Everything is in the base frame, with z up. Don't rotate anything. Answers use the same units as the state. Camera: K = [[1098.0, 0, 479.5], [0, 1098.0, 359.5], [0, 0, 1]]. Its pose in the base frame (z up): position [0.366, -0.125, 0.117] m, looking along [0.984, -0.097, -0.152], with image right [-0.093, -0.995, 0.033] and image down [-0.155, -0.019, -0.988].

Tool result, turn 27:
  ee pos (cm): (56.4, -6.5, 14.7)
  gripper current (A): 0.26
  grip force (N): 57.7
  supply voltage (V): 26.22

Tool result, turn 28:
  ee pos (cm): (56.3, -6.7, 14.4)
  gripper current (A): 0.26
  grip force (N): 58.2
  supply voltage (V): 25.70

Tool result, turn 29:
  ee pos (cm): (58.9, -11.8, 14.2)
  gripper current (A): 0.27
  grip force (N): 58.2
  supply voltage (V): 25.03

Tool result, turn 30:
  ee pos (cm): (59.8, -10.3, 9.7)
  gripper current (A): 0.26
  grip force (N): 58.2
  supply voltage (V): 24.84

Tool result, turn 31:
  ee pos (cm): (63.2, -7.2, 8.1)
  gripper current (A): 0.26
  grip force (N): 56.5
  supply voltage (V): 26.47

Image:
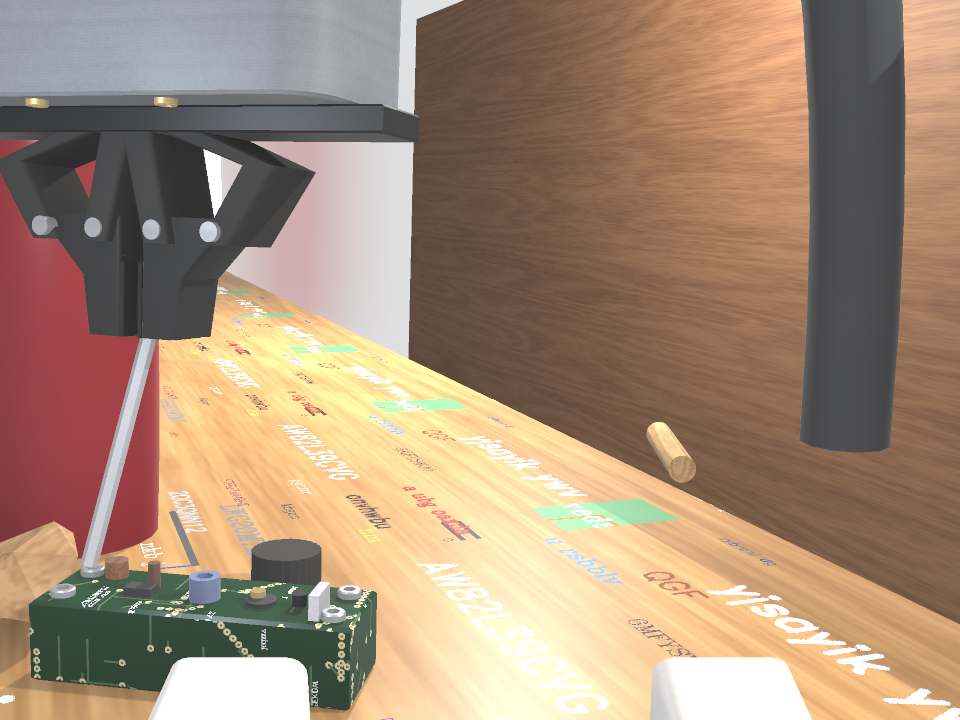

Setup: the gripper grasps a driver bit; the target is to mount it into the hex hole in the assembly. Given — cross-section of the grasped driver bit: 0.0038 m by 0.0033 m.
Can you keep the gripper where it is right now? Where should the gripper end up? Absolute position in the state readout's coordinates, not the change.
(63.2, -7.2, 8.1)
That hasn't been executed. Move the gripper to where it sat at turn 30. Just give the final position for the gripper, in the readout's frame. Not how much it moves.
(59.8, -10.3, 9.7)
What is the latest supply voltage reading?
26.47 V
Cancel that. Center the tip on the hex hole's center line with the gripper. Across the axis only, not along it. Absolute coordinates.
(63.7, -9.7, 8.1)
